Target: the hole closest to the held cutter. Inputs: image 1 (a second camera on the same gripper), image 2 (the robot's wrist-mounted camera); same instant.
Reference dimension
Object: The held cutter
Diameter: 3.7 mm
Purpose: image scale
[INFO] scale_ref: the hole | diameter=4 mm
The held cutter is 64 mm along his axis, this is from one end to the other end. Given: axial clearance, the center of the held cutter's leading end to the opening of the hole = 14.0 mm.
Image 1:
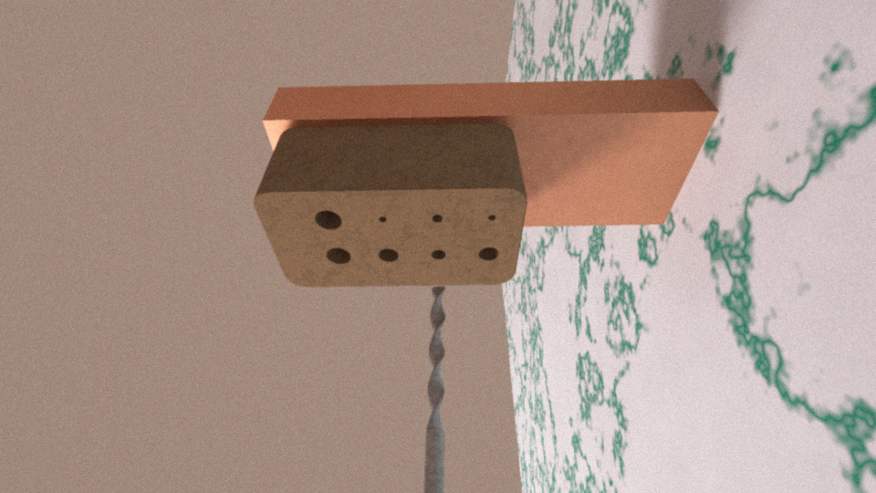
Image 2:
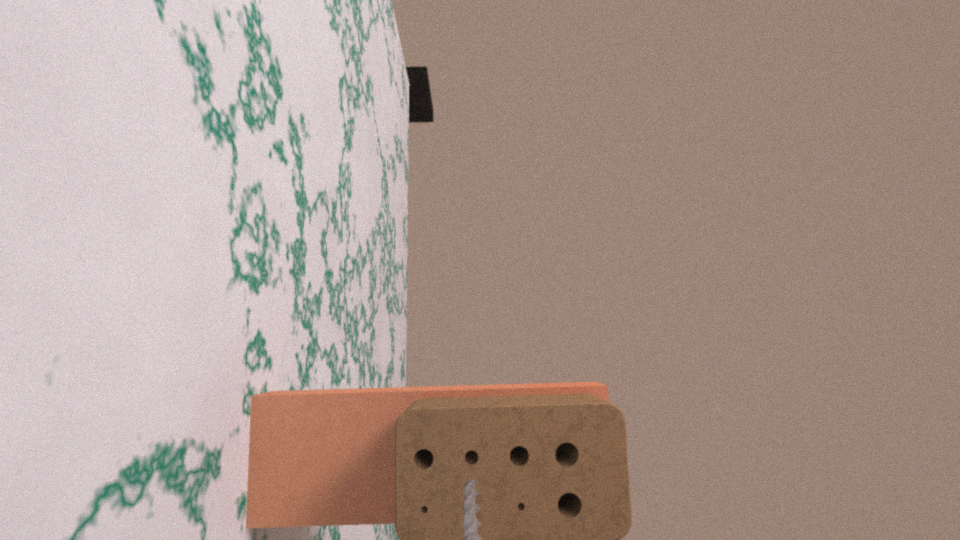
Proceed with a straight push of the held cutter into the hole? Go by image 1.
No. Move the held cutter 3 mm to the far side. Then slide it straight in.
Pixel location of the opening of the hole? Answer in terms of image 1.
(438, 254)
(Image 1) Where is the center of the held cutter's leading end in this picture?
(438, 288)
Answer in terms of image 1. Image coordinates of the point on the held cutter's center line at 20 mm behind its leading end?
(436, 360)
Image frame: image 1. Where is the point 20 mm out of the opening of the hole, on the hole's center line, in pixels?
(438, 315)
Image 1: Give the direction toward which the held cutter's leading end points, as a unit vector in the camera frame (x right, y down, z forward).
[0.02, -0.72, 0.69]
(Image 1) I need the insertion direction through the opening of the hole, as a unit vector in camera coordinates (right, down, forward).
[0.00, -0.74, 0.67]
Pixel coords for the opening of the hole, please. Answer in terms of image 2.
(471, 457)
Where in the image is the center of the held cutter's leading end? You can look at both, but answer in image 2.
(471, 483)
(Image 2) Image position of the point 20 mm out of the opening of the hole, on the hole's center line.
(470, 475)
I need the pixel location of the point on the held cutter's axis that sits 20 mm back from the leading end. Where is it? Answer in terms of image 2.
(471, 511)
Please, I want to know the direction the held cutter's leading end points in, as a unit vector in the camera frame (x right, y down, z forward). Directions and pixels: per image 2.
[-0.02, 0.12, 0.99]
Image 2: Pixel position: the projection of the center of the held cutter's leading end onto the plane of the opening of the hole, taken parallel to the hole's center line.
(471, 469)
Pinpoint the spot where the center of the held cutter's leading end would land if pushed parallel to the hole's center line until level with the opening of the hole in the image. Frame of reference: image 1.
(438, 246)
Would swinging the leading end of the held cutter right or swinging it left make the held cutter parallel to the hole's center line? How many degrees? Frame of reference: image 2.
right, 1°
